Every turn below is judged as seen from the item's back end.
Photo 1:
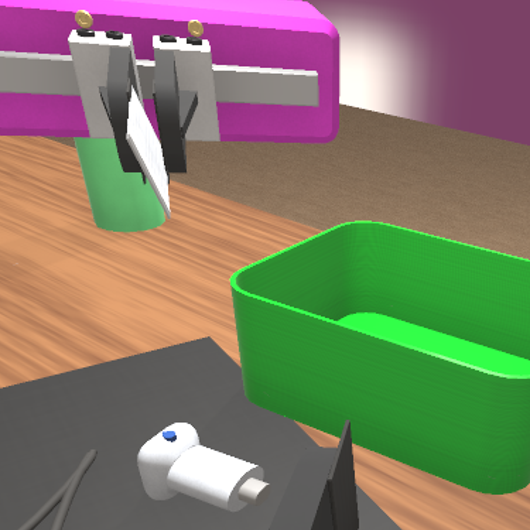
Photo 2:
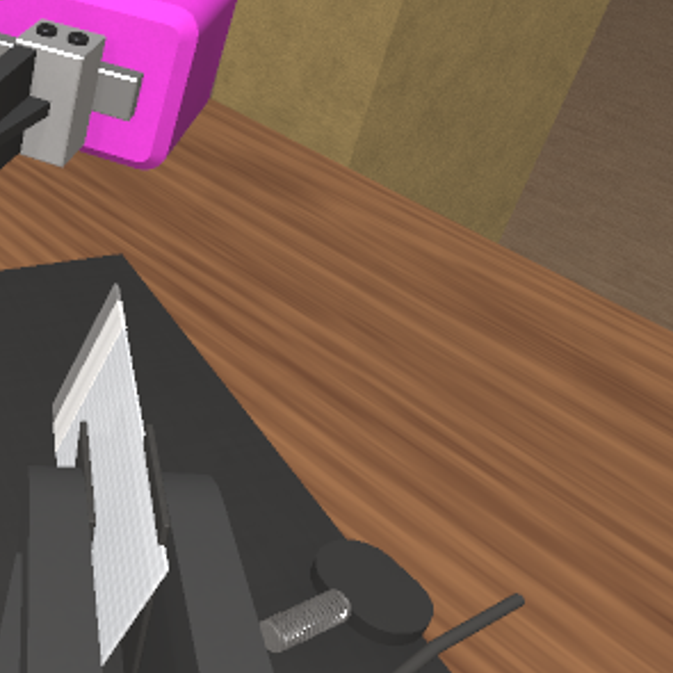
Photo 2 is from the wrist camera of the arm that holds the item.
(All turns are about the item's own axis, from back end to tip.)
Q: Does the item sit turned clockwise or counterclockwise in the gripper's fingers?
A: Clockwise

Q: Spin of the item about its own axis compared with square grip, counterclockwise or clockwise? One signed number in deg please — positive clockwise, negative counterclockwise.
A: 18

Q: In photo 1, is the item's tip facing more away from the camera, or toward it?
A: Toward
